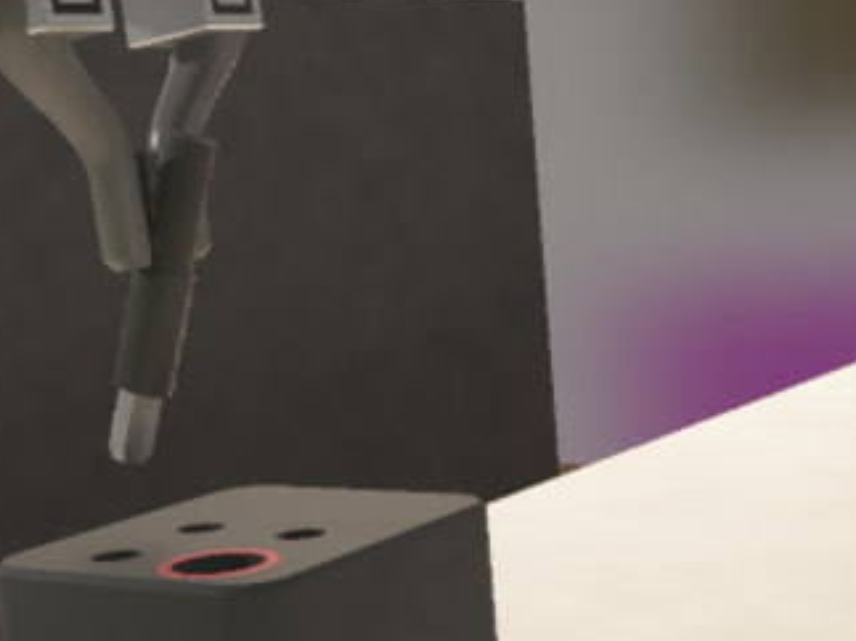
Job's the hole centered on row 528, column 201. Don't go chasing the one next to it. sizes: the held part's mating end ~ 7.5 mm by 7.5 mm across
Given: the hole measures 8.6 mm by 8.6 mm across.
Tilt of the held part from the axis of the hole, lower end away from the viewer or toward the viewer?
Away
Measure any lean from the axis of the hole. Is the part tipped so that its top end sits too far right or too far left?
right
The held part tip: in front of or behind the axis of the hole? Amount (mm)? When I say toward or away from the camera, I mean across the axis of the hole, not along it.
Hard to tell from this view: probably between 4.0 mm in front and 7.0 mm behind. I'd look again from closer, or from another side.
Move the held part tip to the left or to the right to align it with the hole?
Right
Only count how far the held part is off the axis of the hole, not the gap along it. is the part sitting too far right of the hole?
no
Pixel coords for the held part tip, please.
[128, 457]
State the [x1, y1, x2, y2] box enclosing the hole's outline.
[176, 522, 225, 533]
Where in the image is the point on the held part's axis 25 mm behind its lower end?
[153, 326]
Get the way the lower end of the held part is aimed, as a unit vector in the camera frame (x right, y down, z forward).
[-0.21, 0.96, 0.19]
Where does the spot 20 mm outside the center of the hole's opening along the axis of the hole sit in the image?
[191, 418]
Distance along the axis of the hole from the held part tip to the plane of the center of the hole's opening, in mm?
13.4 mm
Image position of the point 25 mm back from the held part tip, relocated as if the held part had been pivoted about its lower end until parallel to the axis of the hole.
[116, 320]
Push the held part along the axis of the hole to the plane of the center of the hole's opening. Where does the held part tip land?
[135, 530]
